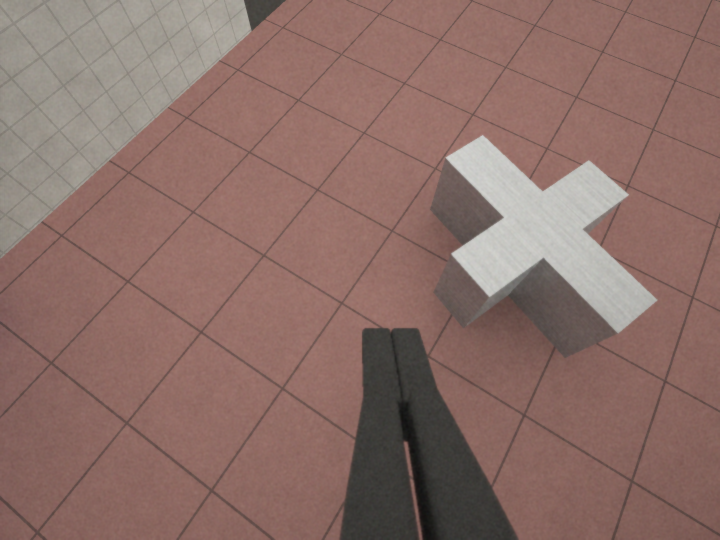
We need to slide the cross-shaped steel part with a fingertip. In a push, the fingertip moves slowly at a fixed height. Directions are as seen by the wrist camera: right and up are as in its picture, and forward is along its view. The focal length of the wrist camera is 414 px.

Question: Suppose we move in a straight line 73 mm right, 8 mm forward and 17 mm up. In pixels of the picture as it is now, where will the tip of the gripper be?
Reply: (612, 288)

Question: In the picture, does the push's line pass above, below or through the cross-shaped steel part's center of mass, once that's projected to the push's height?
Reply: Below it

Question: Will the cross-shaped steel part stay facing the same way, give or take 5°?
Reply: No.

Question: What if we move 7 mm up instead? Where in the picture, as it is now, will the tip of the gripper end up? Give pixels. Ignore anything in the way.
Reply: (390, 321)

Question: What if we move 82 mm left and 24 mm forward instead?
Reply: (159, 333)
